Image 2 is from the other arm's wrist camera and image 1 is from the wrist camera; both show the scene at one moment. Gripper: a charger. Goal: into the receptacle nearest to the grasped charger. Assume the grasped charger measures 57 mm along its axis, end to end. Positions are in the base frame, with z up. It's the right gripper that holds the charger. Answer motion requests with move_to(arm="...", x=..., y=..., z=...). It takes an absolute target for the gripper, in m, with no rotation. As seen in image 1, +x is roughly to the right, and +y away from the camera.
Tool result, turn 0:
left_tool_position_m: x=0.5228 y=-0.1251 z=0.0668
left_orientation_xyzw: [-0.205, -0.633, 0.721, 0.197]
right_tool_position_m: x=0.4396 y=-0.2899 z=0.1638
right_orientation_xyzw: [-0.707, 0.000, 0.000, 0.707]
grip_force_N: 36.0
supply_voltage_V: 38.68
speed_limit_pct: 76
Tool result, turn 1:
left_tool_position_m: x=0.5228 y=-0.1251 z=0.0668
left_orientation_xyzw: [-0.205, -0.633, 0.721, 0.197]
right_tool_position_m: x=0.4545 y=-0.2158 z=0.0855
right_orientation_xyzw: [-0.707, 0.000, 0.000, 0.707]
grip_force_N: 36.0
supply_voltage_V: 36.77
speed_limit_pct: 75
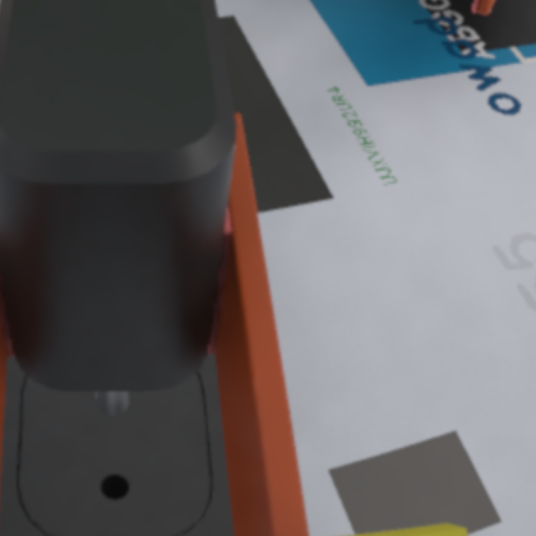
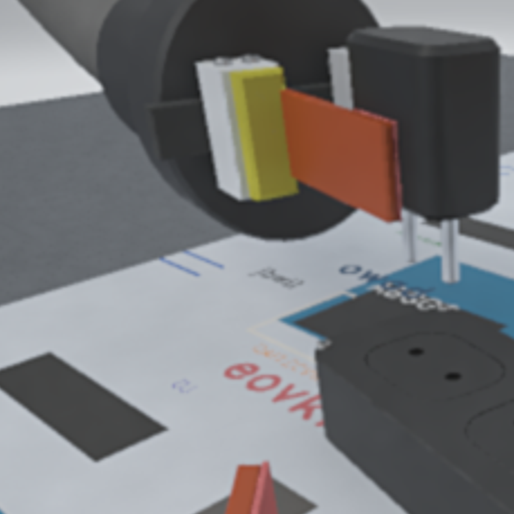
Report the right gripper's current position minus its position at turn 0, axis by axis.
x=0.0149 y=0.0741 z=-0.0783
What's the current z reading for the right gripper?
0.0855
